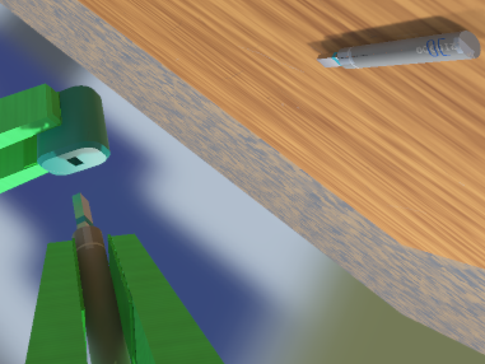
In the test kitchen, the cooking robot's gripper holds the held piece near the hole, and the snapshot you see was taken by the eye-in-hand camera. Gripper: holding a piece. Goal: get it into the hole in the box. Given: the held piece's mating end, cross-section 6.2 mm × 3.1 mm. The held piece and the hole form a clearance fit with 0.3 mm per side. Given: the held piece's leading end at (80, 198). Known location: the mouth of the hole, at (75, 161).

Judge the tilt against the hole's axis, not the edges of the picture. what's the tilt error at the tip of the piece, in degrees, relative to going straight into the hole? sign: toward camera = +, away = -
-16°
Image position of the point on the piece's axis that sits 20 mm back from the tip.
(91, 259)
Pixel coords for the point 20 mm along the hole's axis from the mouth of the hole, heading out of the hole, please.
(80, 221)
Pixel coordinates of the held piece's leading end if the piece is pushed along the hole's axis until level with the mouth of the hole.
(76, 163)
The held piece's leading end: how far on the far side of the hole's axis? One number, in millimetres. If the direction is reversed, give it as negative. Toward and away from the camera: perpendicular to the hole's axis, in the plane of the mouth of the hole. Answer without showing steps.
1.5
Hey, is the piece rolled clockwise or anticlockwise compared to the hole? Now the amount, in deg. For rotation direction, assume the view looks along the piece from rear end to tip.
Unclear from this view: somewhere between 9 degrees clockwise and 23 degrees anticlockwise. I'd look again from closer, or from another side.
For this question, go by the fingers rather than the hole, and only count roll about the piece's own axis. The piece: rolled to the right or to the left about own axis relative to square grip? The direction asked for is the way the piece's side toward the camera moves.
left
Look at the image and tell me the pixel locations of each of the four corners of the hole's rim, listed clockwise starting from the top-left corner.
(66, 159), (75, 156), (84, 163), (75, 166)
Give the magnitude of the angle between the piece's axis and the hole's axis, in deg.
17 degrees
